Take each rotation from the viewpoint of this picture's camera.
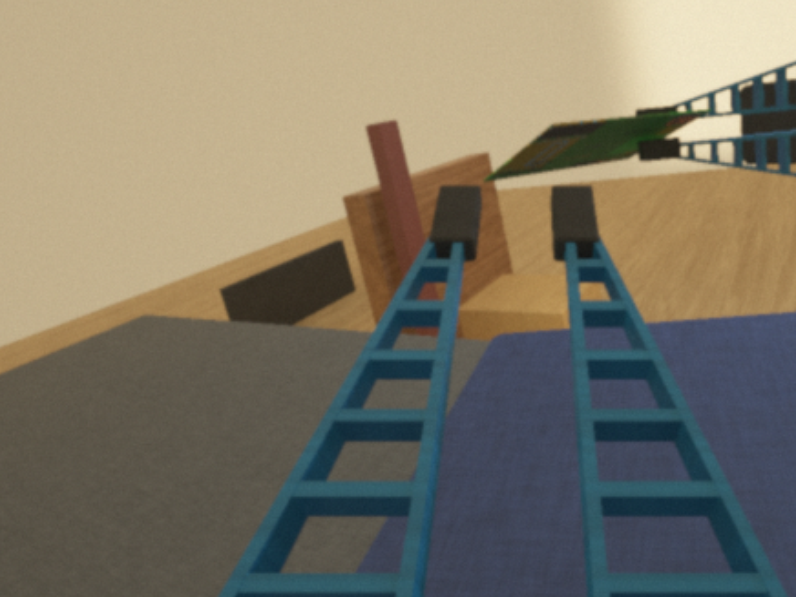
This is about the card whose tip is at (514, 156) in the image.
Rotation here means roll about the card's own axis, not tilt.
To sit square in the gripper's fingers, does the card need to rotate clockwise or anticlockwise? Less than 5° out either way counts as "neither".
Clockwise
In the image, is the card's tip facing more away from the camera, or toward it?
Toward
